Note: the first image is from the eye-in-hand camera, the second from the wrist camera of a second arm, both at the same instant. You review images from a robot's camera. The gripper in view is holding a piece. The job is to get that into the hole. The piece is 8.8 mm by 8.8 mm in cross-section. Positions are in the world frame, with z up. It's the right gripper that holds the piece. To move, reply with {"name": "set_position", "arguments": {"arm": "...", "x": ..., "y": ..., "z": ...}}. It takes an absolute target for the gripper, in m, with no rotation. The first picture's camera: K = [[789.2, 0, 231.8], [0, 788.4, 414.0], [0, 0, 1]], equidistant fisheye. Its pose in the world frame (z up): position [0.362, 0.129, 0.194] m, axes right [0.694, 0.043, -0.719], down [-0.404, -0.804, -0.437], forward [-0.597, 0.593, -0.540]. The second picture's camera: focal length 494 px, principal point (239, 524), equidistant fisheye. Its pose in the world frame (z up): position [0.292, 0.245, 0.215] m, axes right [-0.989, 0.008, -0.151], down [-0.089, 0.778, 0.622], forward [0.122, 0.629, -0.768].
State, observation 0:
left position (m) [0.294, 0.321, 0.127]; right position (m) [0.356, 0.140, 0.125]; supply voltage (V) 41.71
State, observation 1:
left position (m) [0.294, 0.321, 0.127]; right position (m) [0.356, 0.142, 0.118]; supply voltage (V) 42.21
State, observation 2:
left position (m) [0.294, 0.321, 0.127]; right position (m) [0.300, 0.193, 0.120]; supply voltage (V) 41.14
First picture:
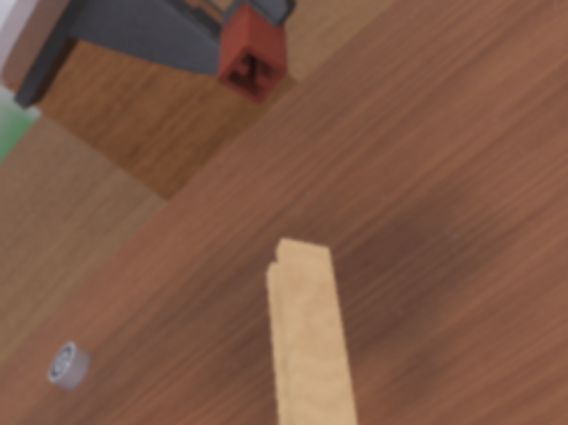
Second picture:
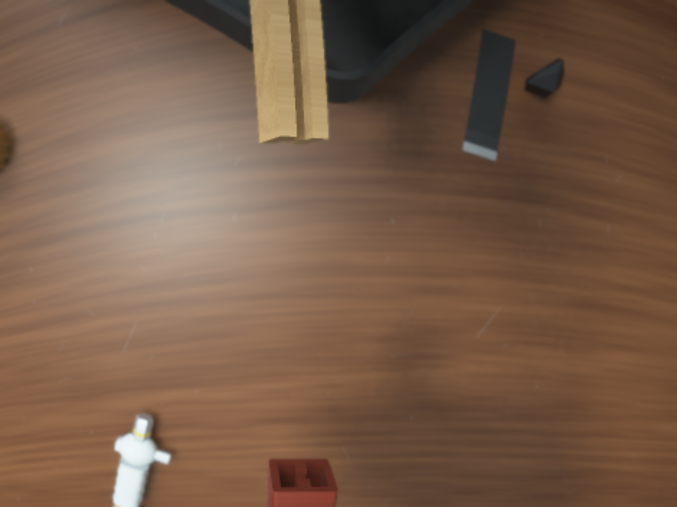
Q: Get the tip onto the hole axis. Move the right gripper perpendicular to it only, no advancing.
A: {"name": "set_position", "arguments": {"arm": "right", "x": 0.296, "y": 0.193, "z": 0.128}}
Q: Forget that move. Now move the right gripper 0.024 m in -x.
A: {"name": "set_position", "arguments": {"arm": "right", "x": 0.276, "y": 0.193, "z": 0.120}}
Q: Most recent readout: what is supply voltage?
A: 41.14 V
